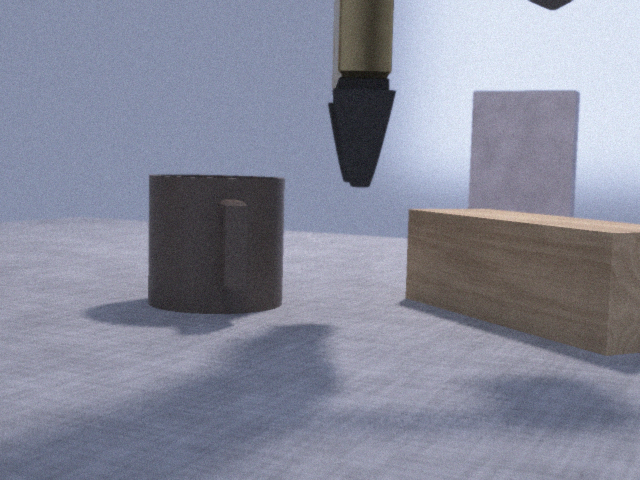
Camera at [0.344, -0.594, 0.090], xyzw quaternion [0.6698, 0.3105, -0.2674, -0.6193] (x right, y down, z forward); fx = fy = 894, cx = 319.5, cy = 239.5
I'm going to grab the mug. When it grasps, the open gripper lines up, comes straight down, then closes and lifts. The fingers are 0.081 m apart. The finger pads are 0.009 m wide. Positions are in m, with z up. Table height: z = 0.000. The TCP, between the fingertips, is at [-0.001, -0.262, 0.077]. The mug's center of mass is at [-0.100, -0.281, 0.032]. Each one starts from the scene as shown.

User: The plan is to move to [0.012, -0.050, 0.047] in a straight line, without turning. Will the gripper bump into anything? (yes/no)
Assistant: yes

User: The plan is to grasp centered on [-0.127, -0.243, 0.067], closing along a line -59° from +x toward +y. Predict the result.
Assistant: It's held firmly, and lifts cleanly.

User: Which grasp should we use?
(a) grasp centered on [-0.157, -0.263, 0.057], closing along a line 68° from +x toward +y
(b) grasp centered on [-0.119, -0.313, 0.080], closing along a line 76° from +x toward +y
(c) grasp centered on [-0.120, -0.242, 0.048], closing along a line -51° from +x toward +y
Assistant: (c)

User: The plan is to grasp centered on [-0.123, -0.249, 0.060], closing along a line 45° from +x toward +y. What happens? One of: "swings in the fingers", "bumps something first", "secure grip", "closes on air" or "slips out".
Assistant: slips out

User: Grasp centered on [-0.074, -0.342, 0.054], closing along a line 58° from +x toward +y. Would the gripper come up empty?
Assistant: Yes.

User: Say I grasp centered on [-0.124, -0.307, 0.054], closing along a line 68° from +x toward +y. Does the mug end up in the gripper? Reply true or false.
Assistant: true
